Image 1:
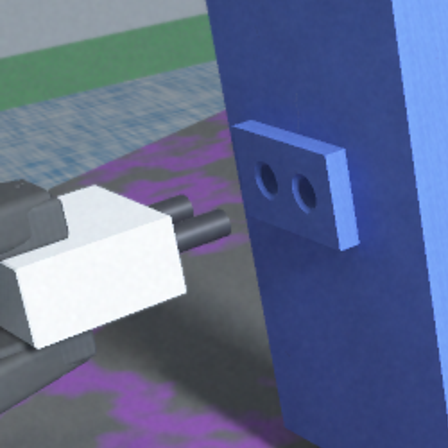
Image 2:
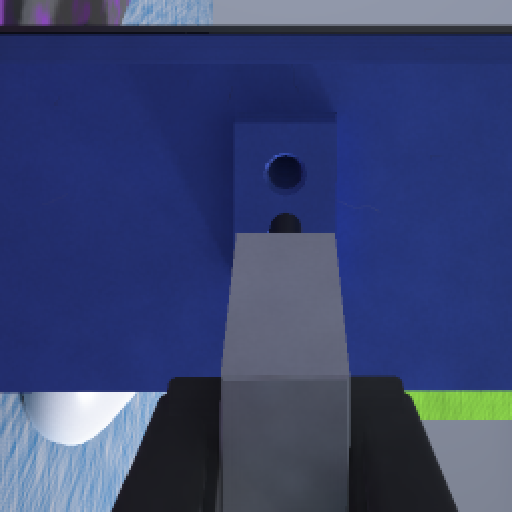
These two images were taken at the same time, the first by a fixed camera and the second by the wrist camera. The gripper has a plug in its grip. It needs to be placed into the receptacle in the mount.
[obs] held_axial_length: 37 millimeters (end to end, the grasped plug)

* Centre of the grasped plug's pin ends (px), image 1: (204, 214)
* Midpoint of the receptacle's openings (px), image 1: (284, 187)
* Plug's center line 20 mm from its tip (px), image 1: (95, 252)
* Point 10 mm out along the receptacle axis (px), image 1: (235, 204)
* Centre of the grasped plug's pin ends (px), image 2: (285, 268)
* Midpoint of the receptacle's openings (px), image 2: (285, 209)
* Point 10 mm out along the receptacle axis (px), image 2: (285, 244)
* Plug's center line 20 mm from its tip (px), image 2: (285, 370)
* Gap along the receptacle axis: 16.0 mm
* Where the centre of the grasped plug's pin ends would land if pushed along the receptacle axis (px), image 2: (285, 209)
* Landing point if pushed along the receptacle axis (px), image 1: (284, 186)
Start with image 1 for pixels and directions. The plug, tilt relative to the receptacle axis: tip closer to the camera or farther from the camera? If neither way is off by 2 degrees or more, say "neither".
neither
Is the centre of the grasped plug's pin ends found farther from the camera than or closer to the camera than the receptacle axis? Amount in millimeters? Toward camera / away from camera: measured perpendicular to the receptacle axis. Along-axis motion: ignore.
0.1 mm closer
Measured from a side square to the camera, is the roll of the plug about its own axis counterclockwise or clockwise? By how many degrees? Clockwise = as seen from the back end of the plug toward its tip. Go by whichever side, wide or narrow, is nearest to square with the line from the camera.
21 degrees clockwise
